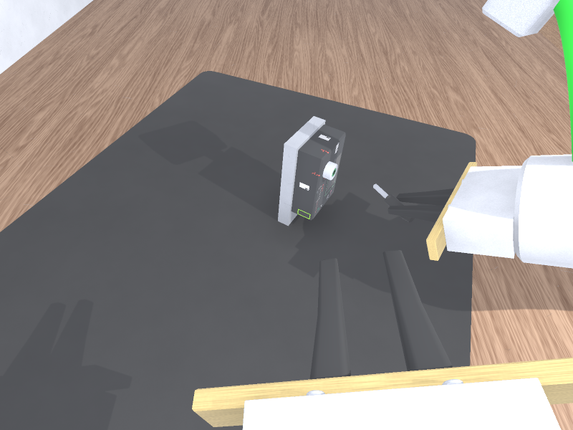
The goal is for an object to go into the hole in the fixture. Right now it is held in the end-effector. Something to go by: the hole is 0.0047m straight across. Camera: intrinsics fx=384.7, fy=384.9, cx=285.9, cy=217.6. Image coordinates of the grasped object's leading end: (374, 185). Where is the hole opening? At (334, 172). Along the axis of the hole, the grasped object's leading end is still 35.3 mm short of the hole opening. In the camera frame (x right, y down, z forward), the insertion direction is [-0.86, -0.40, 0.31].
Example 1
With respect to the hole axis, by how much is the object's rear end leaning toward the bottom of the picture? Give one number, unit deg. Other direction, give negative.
18
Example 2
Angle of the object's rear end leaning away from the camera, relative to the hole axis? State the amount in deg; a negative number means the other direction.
-24
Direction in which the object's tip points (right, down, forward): [-0.51, -0.64, 0.58]
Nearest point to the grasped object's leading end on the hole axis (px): (372, 187)
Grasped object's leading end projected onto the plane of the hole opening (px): (336, 170)
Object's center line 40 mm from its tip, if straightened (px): (420, 203)
